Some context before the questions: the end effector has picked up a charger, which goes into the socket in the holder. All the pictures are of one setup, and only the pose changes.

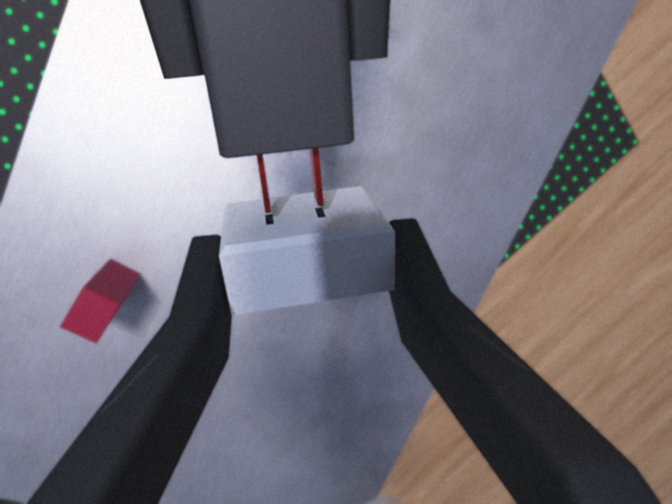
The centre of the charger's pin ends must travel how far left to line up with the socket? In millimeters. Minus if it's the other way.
0

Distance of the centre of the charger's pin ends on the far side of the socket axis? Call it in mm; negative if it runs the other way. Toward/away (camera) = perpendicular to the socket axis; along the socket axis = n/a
0

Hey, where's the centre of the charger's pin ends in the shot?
(293, 205)

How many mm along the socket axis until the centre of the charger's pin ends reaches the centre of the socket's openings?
3 mm

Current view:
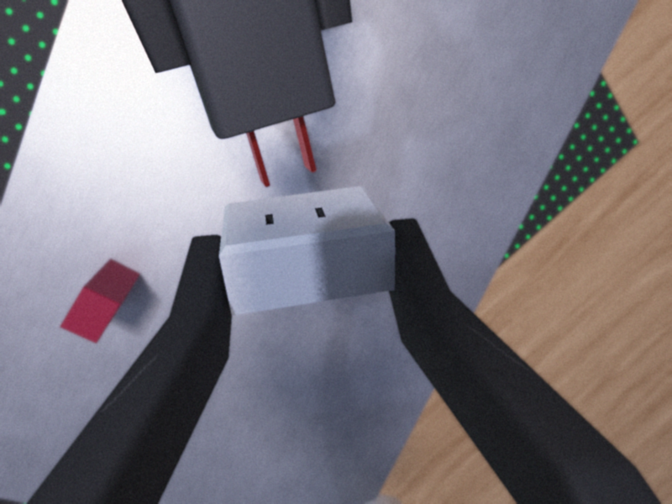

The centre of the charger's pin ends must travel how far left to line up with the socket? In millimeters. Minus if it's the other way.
0

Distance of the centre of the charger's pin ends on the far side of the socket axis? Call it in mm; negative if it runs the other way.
11

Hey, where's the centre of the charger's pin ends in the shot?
(288, 176)

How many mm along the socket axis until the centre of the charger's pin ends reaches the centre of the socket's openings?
6 mm

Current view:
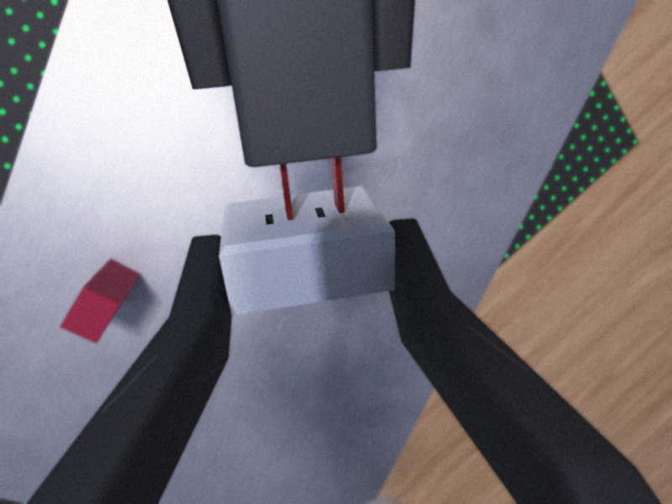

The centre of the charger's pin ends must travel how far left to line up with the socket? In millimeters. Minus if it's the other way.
5

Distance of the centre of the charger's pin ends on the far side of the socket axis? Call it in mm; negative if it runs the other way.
0

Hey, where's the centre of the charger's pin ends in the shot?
(314, 212)

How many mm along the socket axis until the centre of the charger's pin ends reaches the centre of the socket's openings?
0 mm

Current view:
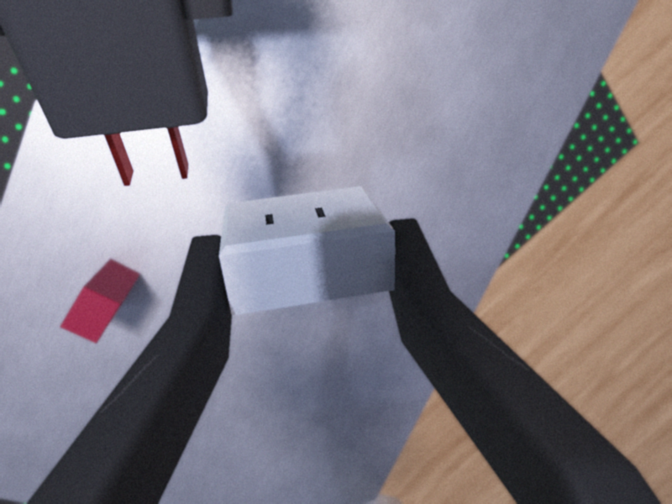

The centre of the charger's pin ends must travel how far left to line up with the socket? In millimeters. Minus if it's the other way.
-30

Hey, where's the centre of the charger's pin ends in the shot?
(157, 176)

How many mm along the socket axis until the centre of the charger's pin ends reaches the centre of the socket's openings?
13 mm

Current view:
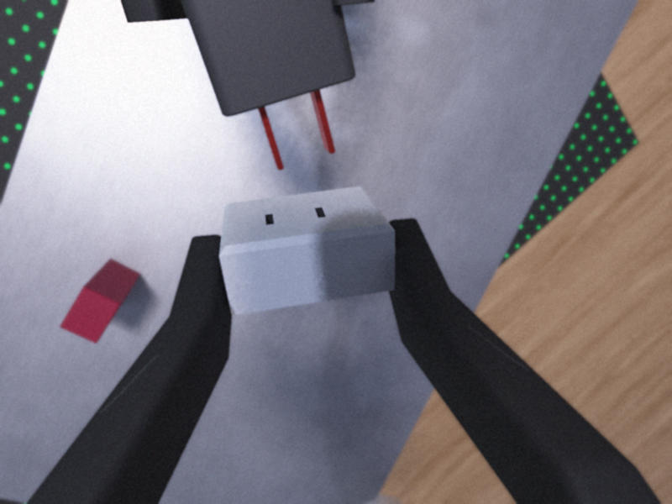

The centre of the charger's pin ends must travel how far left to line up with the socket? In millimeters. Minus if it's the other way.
4

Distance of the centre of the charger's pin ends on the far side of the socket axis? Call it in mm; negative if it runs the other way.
2

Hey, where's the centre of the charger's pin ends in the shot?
(305, 158)

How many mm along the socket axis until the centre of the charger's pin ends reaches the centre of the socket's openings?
13 mm

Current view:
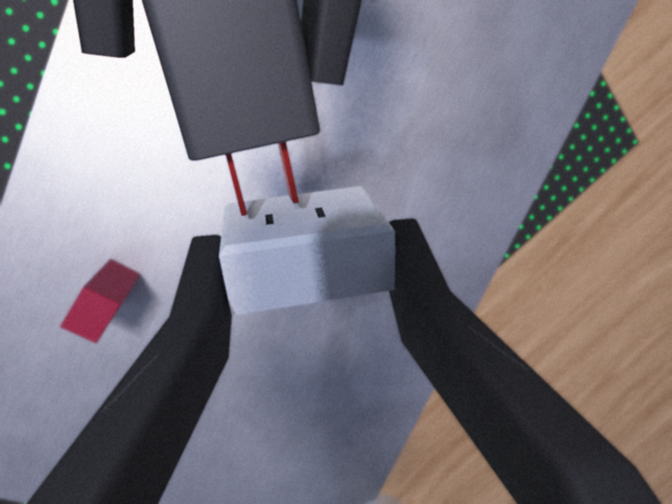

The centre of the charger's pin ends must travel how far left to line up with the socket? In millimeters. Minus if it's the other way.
-6

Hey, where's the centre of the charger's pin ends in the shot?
(269, 206)

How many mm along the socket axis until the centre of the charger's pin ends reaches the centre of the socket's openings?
3 mm

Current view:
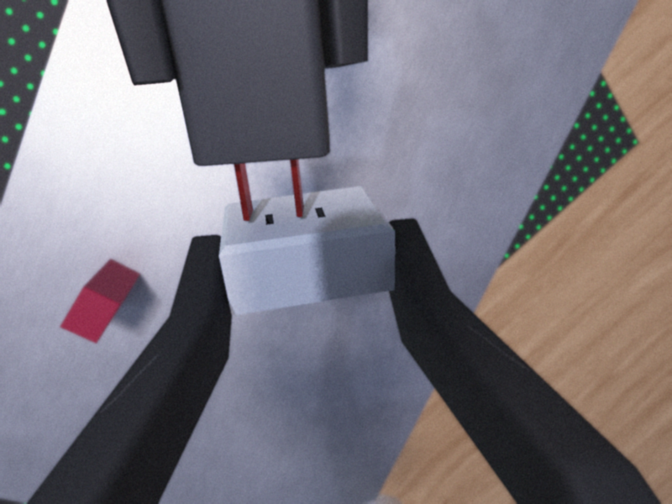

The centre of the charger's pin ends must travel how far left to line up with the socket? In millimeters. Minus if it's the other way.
-5

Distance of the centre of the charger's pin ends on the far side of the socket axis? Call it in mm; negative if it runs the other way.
-1

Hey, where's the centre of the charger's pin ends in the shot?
(274, 214)

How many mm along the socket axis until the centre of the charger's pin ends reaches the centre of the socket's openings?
1 mm

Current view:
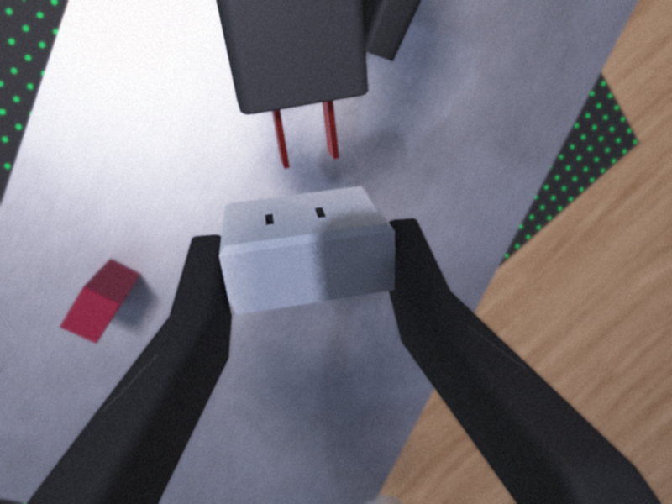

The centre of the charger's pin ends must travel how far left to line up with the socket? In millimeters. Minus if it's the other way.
5

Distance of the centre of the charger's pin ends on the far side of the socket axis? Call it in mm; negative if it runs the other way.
9

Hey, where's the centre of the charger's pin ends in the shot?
(309, 160)

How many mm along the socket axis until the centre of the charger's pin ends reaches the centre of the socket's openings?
11 mm
